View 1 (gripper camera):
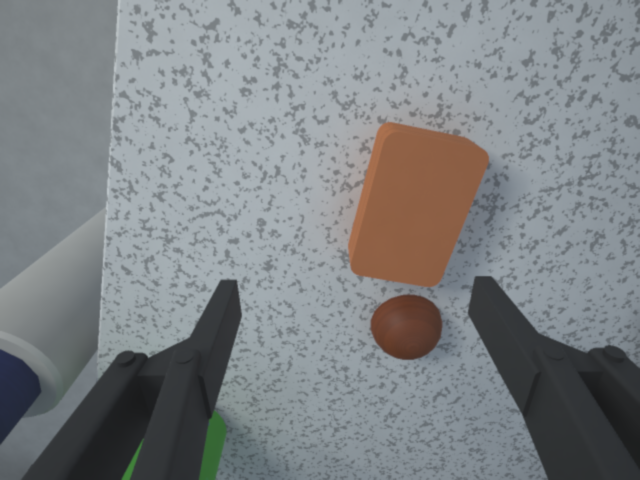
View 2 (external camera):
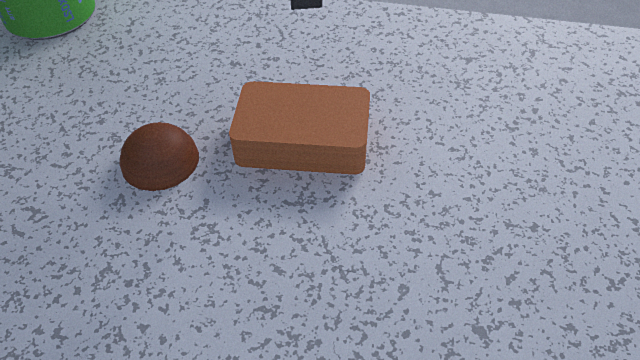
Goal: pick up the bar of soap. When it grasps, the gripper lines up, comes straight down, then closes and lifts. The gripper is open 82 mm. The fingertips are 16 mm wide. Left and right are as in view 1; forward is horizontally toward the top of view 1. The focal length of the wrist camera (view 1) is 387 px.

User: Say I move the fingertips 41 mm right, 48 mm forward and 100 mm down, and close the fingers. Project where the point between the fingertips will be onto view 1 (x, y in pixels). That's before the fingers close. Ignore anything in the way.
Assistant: [423, 109]

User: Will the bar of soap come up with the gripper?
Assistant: No.

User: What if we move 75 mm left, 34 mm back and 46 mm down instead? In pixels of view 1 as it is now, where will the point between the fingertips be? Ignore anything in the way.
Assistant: [194, 297]

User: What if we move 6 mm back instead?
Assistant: [354, 310]

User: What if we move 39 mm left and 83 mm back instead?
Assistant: [261, 446]

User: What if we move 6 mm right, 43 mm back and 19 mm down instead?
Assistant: [360, 351]
